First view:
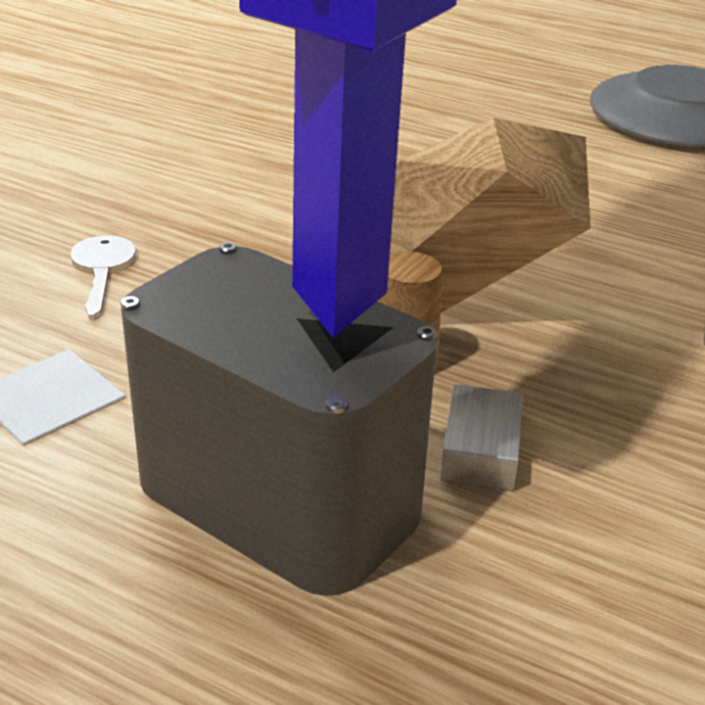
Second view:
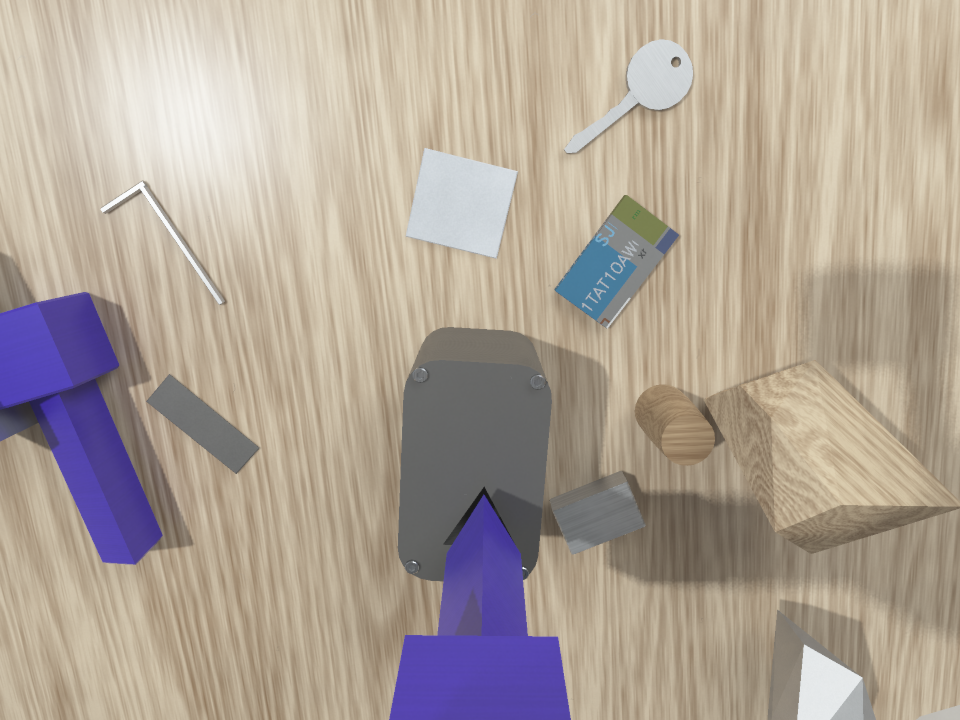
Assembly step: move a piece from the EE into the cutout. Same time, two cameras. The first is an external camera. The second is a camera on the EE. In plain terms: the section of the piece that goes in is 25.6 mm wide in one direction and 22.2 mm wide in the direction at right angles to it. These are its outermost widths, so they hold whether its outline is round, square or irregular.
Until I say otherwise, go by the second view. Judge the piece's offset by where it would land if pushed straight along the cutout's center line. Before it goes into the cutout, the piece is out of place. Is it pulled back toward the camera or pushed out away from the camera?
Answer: Pulled back
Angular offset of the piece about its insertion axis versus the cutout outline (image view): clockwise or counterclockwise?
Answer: counterclockwise
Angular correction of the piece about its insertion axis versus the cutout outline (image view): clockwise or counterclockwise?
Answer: clockwise
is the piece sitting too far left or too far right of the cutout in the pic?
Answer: too far right
